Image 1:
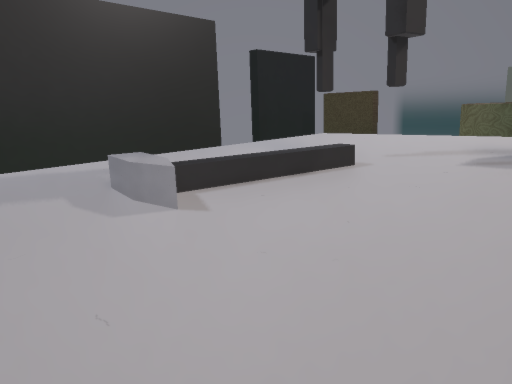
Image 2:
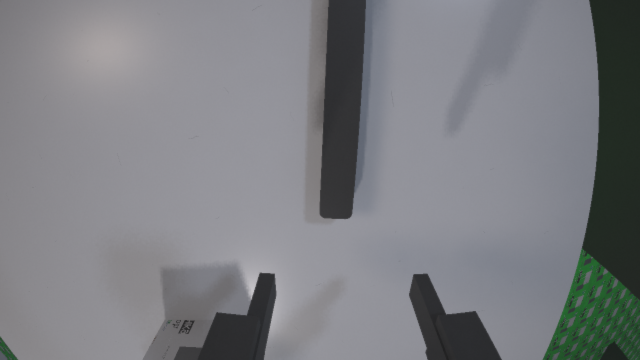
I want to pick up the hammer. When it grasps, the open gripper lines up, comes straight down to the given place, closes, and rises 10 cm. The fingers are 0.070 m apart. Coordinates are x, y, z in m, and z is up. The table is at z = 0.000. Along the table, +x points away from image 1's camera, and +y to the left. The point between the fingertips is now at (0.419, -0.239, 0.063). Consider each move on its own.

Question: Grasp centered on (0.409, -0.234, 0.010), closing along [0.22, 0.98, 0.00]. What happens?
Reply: A finger catches its edge, and pushes it aside.

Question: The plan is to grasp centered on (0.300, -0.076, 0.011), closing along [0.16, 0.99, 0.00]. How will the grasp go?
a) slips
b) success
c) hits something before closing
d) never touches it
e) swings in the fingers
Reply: b

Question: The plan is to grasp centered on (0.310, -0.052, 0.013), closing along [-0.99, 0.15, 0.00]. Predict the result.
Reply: It slips out as the fingers close.

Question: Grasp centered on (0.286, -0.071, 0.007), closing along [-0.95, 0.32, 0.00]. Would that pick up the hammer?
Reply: No

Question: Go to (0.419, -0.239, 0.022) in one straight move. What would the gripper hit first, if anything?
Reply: Nothing
